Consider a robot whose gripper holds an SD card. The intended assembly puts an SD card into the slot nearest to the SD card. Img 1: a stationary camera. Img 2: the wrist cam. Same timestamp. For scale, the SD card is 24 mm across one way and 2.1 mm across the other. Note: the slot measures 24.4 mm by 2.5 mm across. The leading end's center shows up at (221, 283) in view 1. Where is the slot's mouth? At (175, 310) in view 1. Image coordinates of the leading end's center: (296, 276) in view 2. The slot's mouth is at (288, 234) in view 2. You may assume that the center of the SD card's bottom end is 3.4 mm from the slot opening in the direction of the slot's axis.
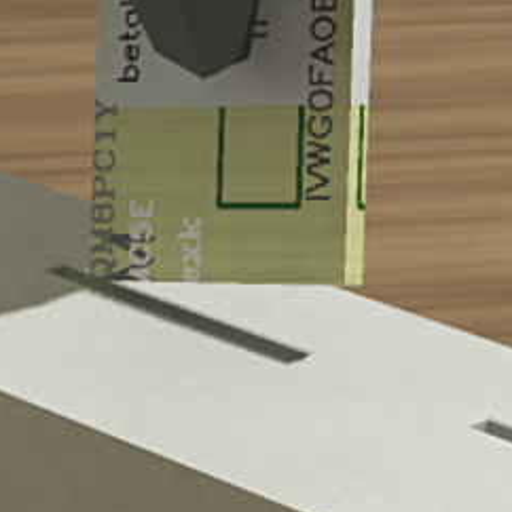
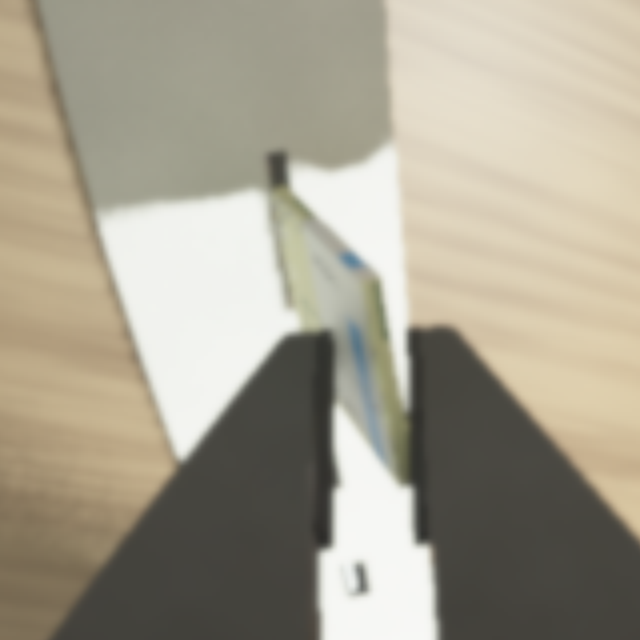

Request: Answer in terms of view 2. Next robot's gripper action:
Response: Tilt the SD card's back end 13 degrees left and 15 degrees away from the camera, pivoting on its leading end. Move the SD card 4.1 mm toward the camera. Then push it straight in.
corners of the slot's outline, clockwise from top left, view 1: (45, 269), (66, 263), (312, 352), (291, 360)
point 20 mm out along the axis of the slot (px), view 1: (199, 58)
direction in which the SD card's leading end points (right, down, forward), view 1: [-0.02, 1.00, 0.07]
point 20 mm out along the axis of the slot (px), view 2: (306, 342)
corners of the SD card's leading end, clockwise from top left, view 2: (270, 189), (286, 184), (320, 356), (306, 361)
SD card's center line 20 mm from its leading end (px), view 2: (349, 341)
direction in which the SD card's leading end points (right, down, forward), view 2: [-0.50, -0.44, 0.74]
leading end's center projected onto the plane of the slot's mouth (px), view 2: (293, 260)
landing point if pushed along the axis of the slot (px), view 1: (217, 325)
